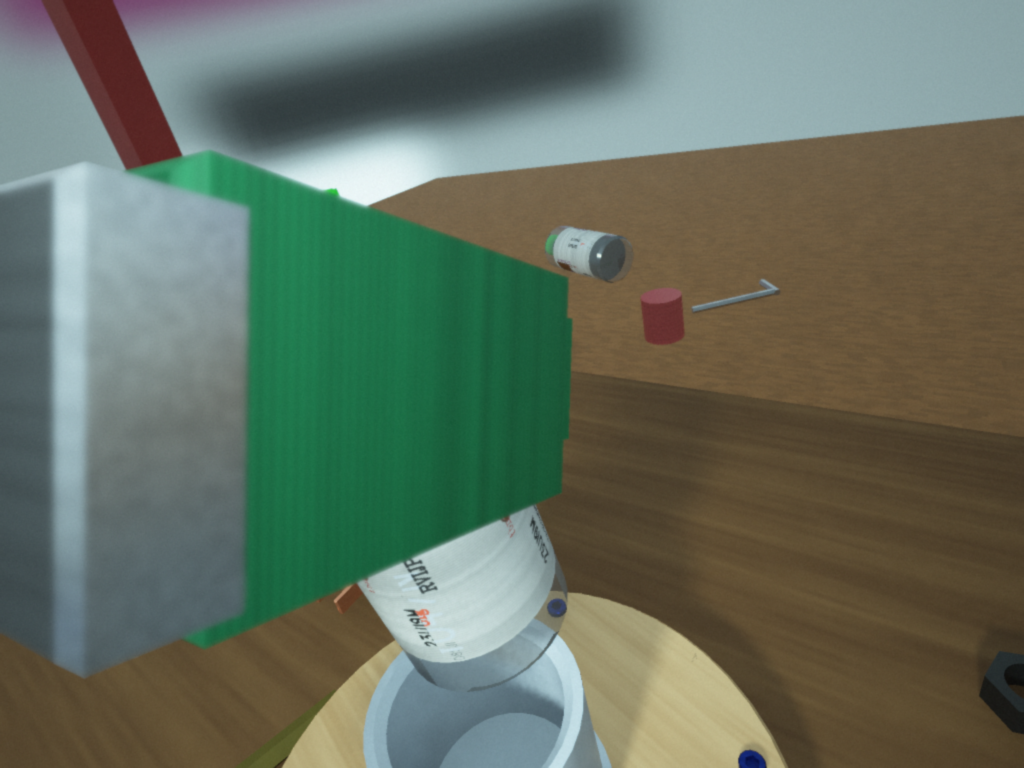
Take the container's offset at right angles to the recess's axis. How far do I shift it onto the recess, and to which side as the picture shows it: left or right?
9 mm to the left

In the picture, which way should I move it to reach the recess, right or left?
left

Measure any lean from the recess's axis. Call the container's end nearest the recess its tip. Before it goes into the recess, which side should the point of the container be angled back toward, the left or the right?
It should be angled back toward the left.

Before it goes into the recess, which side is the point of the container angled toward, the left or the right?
It's angled toward the right.

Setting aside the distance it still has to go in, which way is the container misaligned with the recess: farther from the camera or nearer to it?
Farther

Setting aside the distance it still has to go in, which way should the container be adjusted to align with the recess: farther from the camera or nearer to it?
Nearer

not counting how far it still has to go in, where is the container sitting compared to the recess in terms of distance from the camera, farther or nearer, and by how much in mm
farther, 10 mm
